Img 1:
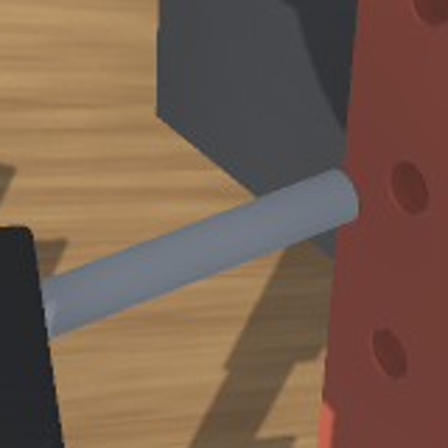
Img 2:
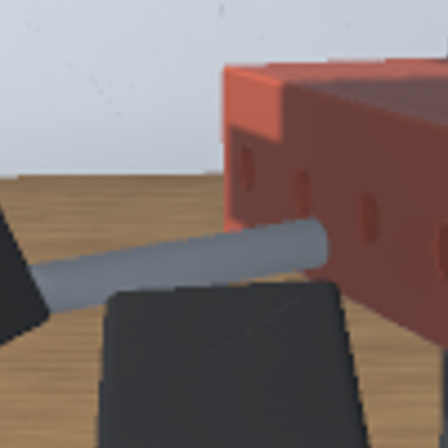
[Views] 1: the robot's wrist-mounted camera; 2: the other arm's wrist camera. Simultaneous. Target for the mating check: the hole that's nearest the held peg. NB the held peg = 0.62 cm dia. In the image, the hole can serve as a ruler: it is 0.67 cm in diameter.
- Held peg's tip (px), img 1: [345, 193]
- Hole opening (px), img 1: [406, 188]
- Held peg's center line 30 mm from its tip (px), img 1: [110, 284]
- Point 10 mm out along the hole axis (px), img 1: [335, 212]
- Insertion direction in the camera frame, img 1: [0.90, -0.26, 0.35]
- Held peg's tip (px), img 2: [318, 242]
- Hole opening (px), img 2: [368, 218]
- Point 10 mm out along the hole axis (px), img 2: [294, 223]
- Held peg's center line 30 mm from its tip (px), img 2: [97, 279]
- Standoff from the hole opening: 6.7 mm
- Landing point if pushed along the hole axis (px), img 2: [367, 238]
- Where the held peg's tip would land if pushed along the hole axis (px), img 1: [392, 178]
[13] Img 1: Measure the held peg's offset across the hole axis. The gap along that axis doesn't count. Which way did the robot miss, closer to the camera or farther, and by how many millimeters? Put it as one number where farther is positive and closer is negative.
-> +1.9 mm
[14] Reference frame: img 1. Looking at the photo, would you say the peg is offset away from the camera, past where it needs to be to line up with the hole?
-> Yes
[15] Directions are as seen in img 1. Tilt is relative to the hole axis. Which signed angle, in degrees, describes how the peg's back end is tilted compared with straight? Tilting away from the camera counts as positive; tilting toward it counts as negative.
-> +7°
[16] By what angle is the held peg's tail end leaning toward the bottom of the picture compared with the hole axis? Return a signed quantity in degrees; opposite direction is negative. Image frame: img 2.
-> 5
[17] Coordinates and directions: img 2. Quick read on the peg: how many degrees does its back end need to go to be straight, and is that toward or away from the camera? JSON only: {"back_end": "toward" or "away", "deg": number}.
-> {"back_end": "away", "deg": 6}
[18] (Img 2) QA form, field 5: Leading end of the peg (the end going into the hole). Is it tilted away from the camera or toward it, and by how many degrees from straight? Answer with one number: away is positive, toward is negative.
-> 6°
